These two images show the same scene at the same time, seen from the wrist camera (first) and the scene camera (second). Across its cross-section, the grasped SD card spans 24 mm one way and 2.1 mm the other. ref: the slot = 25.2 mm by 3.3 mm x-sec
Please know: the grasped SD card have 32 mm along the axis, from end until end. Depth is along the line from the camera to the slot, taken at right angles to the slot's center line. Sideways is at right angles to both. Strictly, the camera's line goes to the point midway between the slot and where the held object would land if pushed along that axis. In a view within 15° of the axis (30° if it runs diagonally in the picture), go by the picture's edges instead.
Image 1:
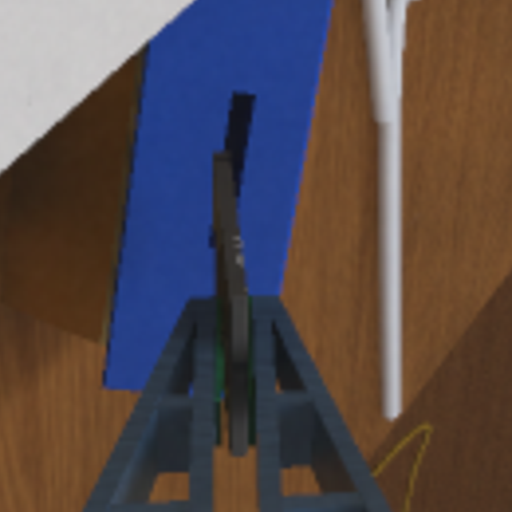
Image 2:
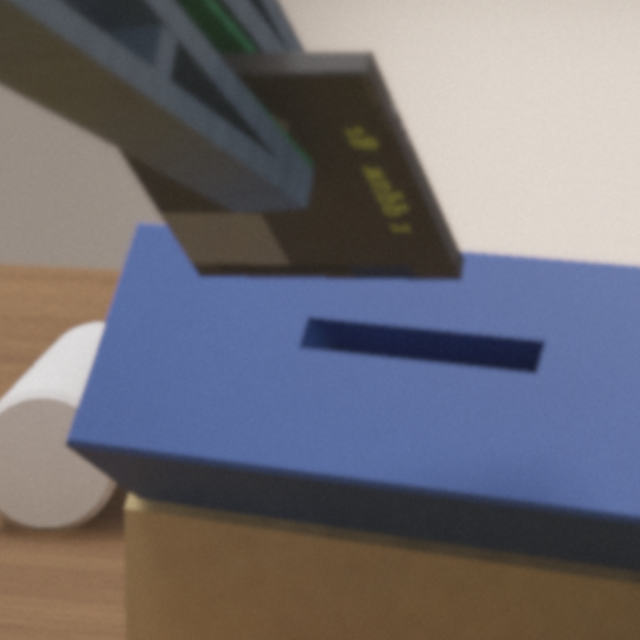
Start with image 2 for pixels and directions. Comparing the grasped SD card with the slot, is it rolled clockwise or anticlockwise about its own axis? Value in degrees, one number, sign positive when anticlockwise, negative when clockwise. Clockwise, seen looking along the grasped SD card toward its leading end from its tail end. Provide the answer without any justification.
9
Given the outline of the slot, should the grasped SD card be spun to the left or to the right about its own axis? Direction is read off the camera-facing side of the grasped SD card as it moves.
Left
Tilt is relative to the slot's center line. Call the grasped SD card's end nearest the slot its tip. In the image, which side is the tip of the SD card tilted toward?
Left
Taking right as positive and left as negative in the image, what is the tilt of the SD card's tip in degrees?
-9°
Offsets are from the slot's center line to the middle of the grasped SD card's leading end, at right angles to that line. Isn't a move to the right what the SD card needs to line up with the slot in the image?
Yes
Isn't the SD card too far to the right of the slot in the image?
No
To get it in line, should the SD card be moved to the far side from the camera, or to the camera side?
To the far side from the camera, 1 mm.
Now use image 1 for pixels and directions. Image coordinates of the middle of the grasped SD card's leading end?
(221, 227)
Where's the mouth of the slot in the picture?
(231, 172)
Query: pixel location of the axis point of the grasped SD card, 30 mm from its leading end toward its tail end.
(237, 369)
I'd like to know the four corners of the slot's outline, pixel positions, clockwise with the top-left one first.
(232, 91), (255, 94), (230, 250), (208, 247)
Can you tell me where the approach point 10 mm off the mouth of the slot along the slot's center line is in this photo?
(231, 200)
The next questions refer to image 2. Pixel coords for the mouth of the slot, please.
(419, 344)
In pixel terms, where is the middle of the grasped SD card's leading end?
(331, 269)
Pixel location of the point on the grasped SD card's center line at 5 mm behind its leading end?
(315, 240)
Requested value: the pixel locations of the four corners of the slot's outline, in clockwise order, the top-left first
(308, 316), (545, 340), (536, 373), (298, 348)
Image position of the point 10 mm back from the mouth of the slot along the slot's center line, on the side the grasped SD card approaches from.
(377, 299)
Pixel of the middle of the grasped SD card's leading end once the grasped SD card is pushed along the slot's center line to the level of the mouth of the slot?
(415, 357)
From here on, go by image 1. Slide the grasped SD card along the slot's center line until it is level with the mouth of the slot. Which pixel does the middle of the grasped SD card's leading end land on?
(222, 171)
